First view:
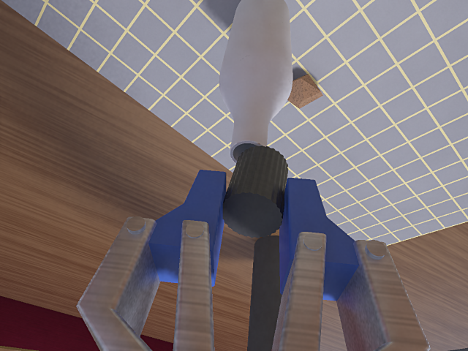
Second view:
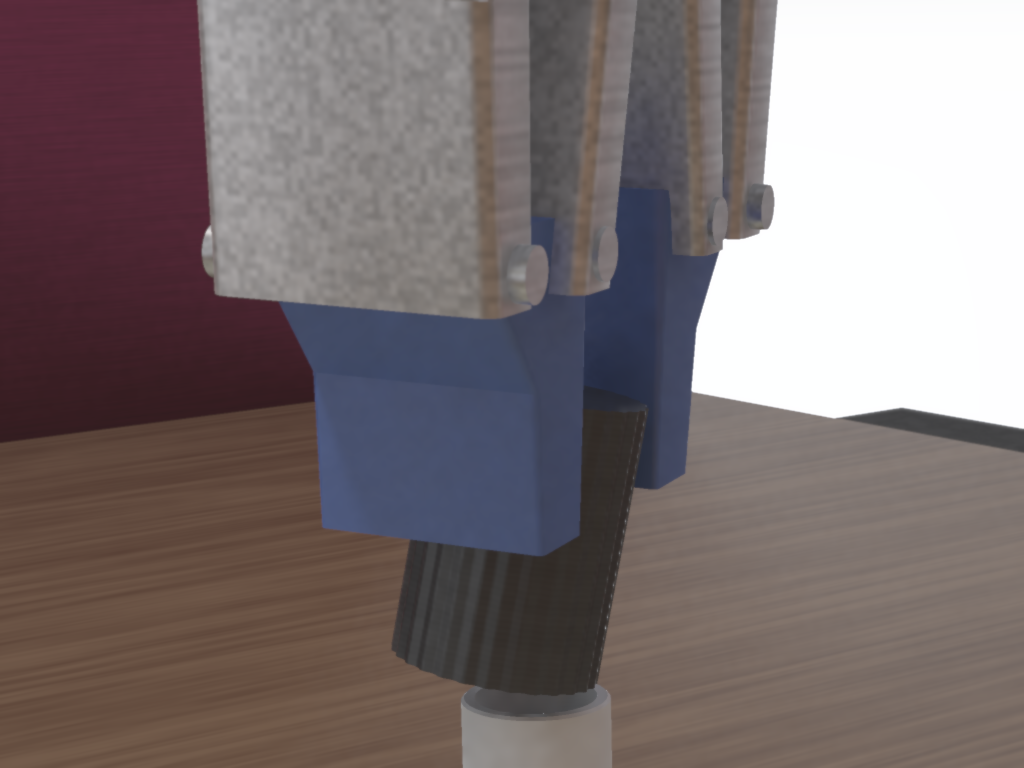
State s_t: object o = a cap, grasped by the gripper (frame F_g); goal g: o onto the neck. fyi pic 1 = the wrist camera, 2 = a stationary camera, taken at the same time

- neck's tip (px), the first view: [248, 154]
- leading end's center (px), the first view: [262, 167]
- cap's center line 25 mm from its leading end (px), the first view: [251, 214]
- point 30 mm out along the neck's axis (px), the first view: [241, 221]
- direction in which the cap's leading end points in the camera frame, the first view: [0.21, -0.59, 0.78]
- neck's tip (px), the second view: [535, 695]
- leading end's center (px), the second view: [494, 663]
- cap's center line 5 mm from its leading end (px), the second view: [503, 610]
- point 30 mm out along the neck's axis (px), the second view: [529, 378]
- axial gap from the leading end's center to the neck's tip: 0.45 cm
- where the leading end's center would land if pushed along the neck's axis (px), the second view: [495, 710]
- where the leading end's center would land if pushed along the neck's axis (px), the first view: [262, 159]
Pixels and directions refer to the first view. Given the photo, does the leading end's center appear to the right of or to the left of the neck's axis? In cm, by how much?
right, 0.56 cm
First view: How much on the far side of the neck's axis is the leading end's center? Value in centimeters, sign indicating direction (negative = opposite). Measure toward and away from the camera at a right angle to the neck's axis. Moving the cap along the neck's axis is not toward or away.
0.18
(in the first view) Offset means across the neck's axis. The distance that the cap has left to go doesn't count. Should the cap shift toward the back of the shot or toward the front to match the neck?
Toward the front
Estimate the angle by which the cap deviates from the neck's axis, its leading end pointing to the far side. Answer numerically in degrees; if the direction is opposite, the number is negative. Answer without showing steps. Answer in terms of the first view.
10
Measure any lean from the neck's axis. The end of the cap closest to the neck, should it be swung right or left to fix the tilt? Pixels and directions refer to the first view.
It should be swung left.
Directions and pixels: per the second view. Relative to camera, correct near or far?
Far
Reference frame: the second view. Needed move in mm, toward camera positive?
-4.5 mm
